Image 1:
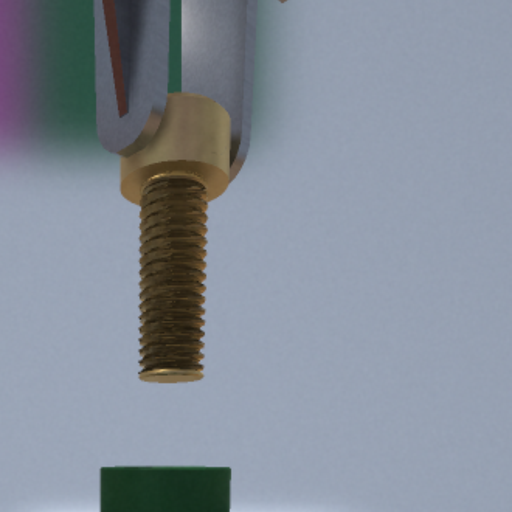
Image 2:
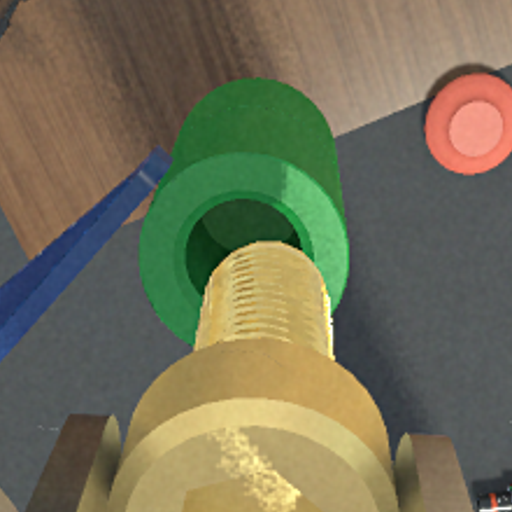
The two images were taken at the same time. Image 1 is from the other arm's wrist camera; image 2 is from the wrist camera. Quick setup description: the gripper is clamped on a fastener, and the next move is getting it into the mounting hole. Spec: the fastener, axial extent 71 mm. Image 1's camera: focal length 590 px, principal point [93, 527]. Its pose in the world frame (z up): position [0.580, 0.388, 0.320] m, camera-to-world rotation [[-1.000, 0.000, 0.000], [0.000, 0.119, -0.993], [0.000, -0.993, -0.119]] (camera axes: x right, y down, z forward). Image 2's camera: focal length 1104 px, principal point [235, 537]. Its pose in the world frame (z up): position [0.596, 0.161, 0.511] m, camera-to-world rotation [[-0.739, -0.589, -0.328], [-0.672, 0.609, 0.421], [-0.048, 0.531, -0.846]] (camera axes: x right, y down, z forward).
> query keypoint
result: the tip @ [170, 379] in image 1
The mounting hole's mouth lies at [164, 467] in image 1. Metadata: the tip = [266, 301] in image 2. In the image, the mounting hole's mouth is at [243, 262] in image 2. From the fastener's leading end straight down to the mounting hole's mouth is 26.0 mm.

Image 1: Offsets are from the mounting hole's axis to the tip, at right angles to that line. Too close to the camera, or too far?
Too far.

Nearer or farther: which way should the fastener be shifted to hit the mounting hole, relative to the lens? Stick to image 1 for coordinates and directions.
Nearer

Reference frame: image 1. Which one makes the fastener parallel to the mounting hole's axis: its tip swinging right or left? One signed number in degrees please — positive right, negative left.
0
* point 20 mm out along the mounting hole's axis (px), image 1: [165, 398]
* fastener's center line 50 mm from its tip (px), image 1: [173, 201]
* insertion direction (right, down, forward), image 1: [0.00, 0.99, 0.12]
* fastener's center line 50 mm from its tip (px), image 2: [257, 447]
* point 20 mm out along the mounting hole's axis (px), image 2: [238, 301]
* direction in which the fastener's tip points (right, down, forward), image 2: [0.05, -0.53, 0.85]
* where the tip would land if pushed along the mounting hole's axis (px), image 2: [270, 250]
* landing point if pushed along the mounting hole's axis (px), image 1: [169, 466]
